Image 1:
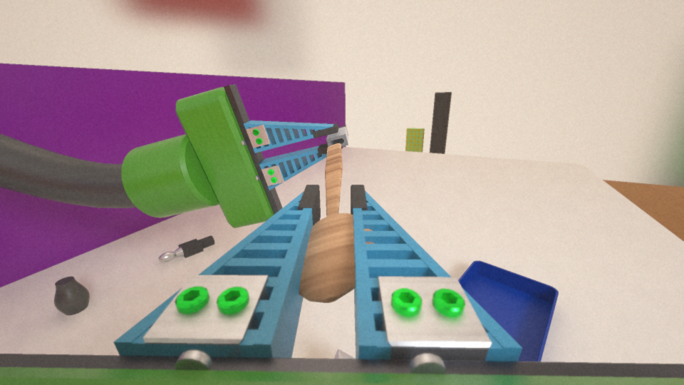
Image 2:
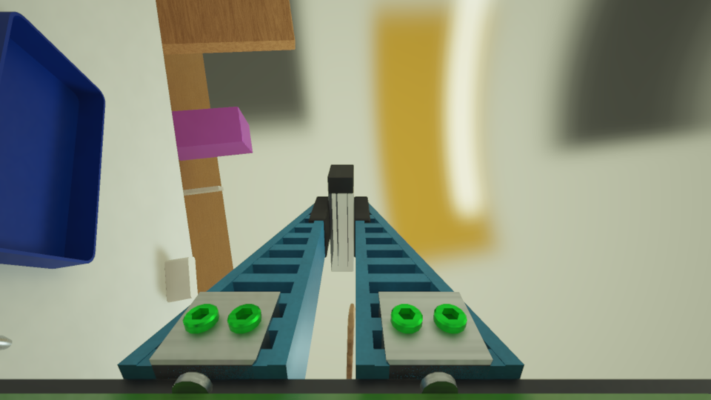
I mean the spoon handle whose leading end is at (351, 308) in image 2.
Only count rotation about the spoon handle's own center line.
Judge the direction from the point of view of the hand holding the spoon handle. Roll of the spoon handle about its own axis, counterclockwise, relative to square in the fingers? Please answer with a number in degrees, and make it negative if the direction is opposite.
18

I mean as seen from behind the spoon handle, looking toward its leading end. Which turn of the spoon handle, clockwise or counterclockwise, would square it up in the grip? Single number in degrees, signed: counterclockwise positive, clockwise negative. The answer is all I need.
-18

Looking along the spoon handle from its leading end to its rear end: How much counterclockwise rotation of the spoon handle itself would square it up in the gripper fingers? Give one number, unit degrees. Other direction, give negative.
18

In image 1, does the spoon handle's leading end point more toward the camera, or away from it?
Away

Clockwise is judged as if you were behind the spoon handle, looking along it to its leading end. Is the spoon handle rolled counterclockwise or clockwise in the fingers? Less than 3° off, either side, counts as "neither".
Counterclockwise
